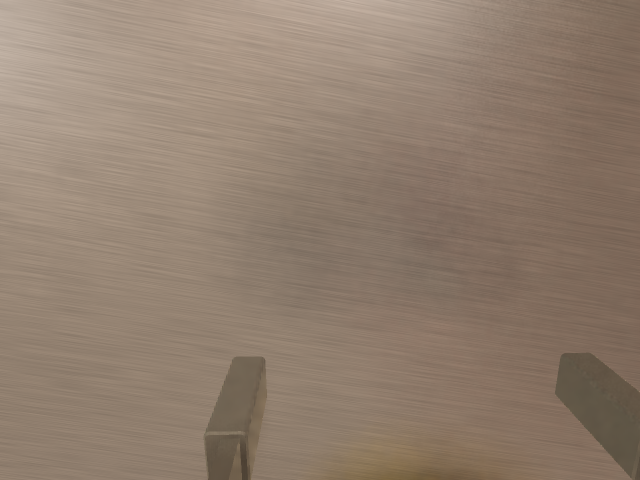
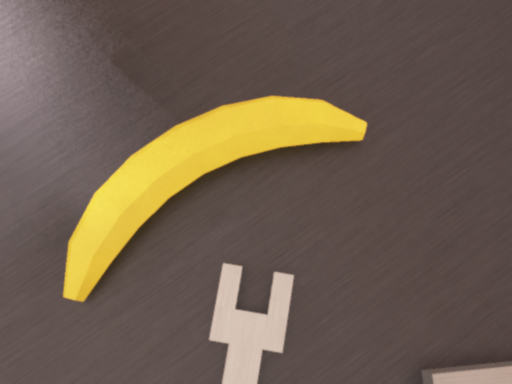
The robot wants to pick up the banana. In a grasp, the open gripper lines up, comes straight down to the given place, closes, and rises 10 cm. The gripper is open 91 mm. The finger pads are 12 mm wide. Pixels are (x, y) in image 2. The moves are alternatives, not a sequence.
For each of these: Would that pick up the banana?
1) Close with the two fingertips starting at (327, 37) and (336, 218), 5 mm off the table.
Yes
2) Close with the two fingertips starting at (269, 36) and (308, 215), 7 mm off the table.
Yes
